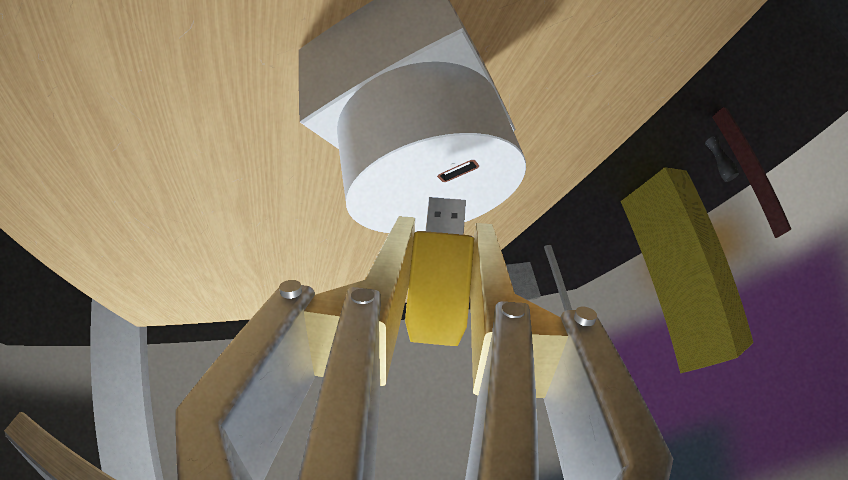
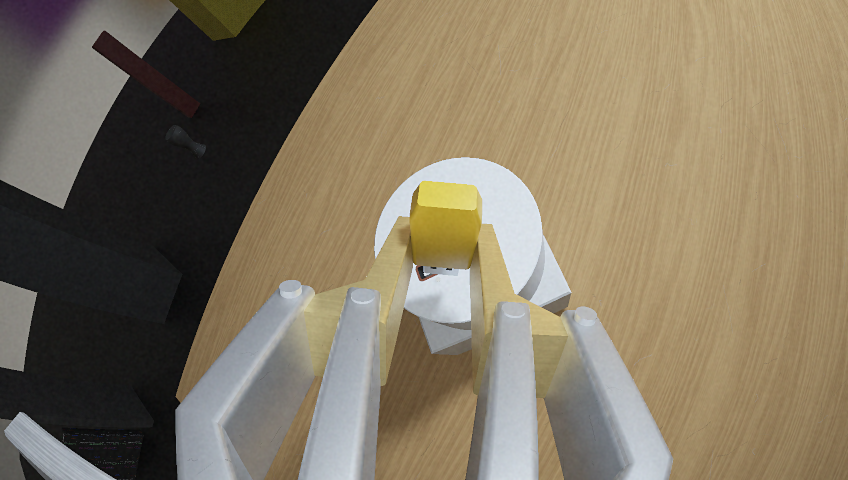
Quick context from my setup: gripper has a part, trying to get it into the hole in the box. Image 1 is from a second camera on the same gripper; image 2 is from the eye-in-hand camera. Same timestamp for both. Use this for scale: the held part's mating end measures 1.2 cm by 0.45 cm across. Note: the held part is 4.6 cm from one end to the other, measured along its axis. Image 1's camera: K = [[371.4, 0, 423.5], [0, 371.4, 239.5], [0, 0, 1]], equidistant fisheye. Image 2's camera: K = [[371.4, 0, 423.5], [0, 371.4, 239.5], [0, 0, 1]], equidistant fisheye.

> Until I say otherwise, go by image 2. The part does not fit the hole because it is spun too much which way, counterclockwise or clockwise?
clockwise
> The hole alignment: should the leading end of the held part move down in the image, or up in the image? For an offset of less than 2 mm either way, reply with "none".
up
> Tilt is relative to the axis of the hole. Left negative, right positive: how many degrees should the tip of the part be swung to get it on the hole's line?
19°
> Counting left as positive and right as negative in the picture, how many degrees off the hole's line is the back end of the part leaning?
-19°
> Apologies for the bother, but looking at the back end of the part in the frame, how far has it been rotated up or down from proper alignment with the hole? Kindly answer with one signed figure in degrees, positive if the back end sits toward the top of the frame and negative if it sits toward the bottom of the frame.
+9°
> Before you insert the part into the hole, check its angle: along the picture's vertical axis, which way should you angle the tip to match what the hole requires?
Up
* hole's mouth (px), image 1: (458, 171)
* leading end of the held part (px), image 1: (447, 199)
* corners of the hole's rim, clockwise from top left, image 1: (439, 175), (472, 160), (477, 167), (445, 181)
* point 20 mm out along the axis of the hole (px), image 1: (474, 221)
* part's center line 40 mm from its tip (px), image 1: (435, 325)
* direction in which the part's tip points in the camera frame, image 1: [0.10, -0.98, 0.19]
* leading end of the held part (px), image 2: (441, 268)
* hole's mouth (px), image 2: (433, 267)
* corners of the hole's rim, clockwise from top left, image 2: (417, 267), (445, 254), (450, 266), (421, 279)
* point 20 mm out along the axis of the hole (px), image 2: (415, 253)
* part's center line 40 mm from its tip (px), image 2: (446, 207)
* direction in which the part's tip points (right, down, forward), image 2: [0.01, 0.46, 0.89]
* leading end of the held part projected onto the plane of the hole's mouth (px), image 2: (450, 276)
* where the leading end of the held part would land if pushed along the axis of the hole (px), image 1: (438, 169)
